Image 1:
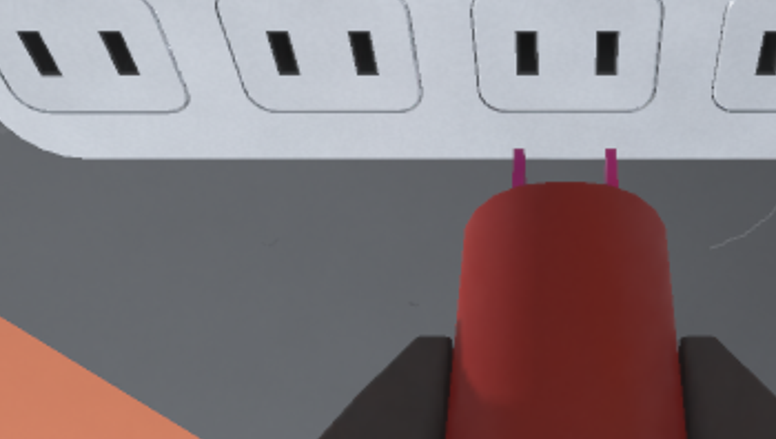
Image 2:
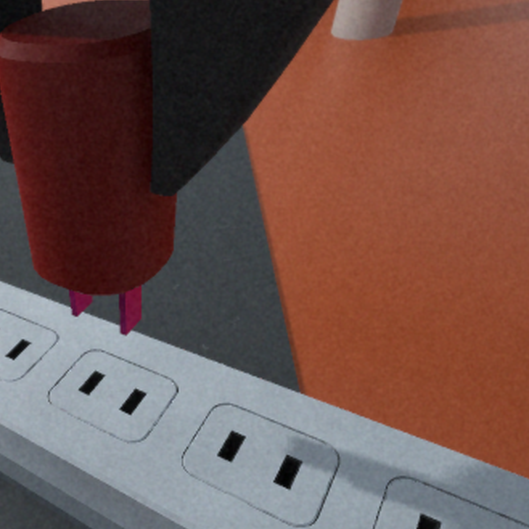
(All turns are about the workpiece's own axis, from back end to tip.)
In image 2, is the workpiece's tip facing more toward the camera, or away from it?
Away

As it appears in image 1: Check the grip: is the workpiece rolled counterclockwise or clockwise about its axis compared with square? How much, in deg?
0.0°
